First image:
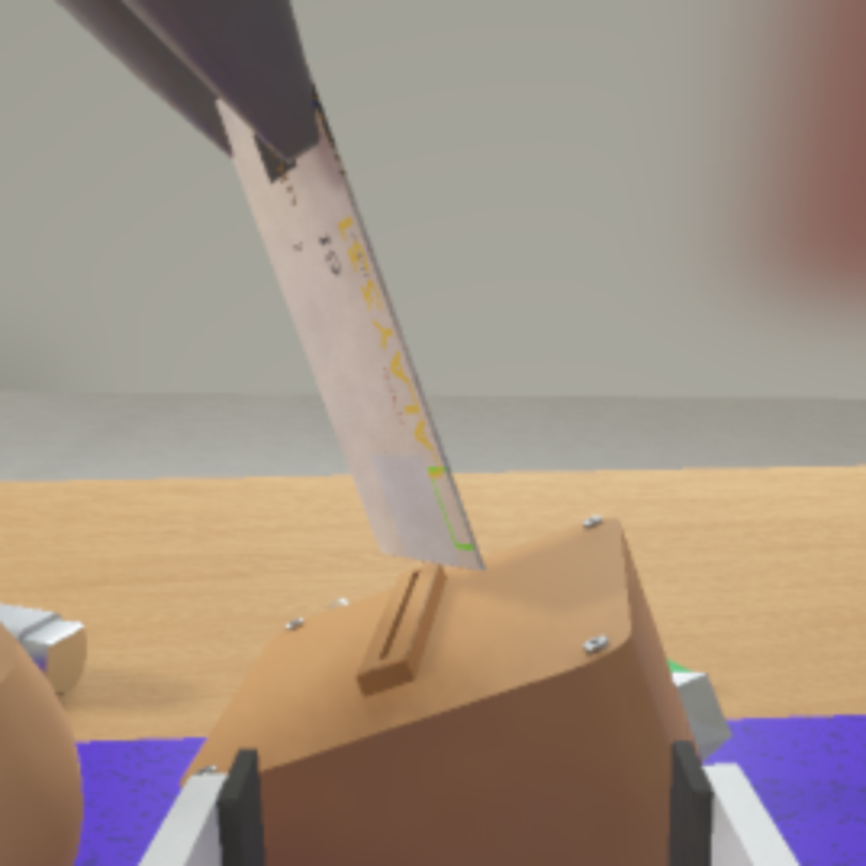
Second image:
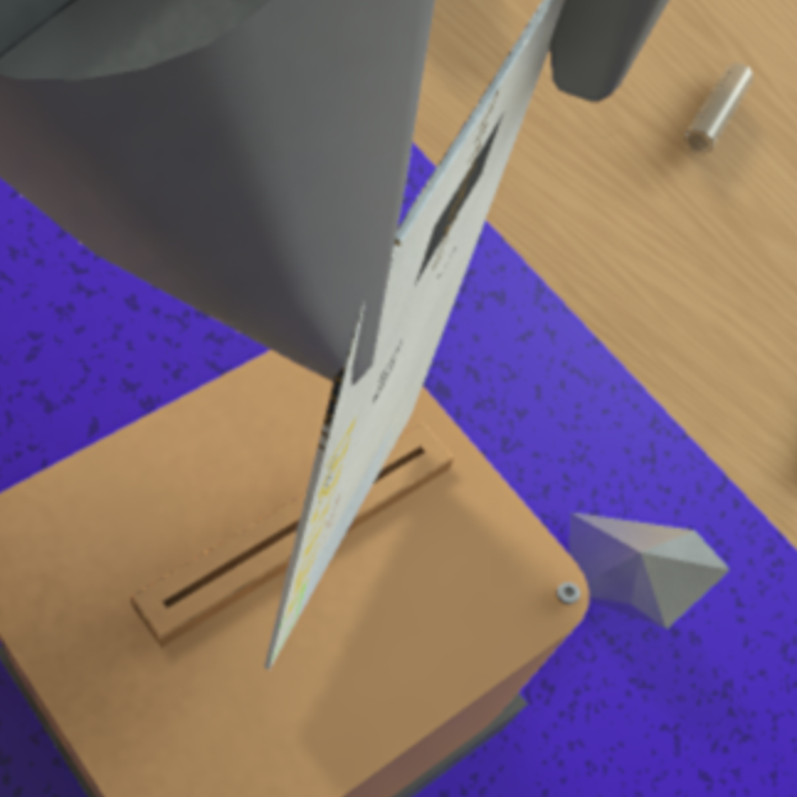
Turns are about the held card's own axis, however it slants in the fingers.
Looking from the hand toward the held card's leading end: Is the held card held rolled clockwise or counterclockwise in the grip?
Counterclockwise
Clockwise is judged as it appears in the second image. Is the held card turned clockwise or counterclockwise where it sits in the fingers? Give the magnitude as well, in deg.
10° counterclockwise
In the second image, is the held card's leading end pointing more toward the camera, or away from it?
Away
